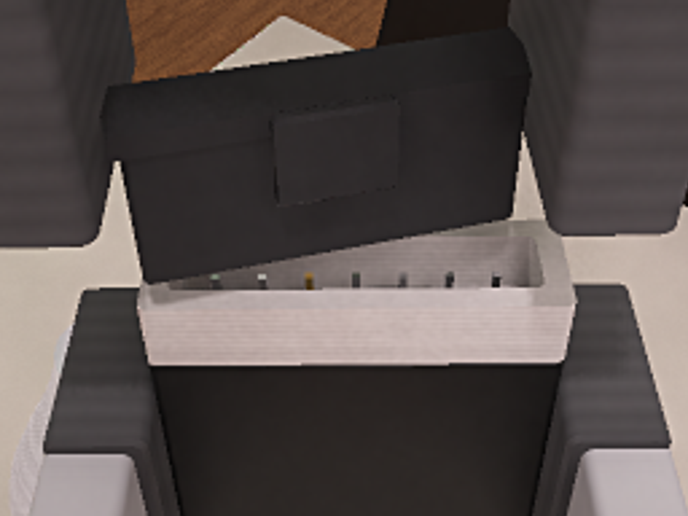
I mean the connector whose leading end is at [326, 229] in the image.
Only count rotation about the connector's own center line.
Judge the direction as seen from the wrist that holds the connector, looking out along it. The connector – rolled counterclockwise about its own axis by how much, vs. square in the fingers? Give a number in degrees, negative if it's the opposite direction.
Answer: 14
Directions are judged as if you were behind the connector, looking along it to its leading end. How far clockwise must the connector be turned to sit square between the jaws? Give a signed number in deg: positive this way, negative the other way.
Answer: 14
